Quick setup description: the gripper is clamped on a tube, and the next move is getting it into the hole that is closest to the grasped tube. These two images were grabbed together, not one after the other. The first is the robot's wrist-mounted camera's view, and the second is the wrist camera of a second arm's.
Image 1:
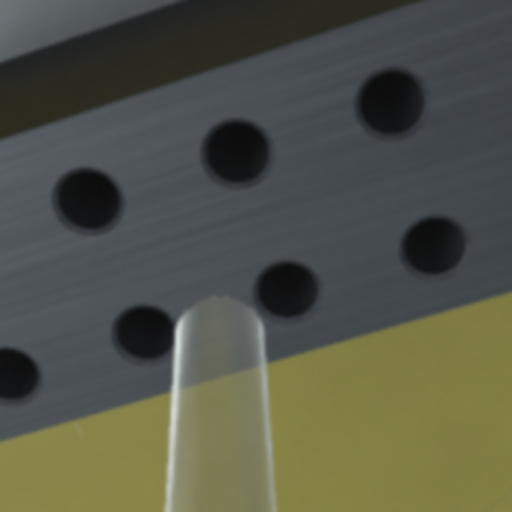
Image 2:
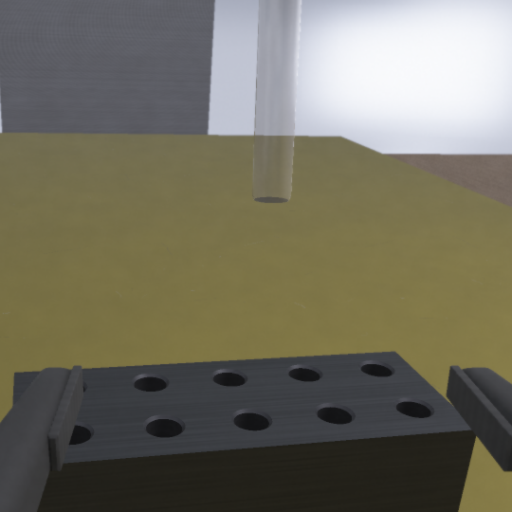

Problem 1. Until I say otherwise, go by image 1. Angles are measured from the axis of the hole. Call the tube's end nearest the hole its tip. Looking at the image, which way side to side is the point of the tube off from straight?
Left
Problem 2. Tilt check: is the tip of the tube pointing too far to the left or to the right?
left
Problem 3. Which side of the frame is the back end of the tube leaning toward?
Right
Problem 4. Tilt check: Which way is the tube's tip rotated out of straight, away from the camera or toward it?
The tip is rotated 3° toward the camera.
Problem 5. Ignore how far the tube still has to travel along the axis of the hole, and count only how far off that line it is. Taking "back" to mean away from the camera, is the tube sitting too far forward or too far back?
too far forward
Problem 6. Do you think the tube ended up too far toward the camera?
Yes
